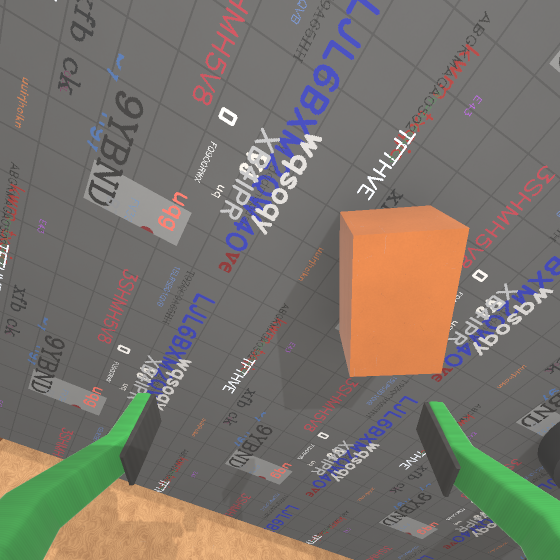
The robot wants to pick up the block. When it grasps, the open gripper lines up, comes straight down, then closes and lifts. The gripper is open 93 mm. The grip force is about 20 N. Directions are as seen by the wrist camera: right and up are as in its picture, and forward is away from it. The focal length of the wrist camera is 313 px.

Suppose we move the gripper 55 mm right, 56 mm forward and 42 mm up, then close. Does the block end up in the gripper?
Yes.

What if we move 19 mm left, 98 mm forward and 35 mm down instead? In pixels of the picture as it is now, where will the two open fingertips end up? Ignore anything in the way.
(186, 400) and (325, 405)

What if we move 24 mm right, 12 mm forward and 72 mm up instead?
(230, 215) and (465, 218)

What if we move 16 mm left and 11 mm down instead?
(114, 437) and (374, 446)

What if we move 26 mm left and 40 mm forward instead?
(136, 374) and (327, 379)
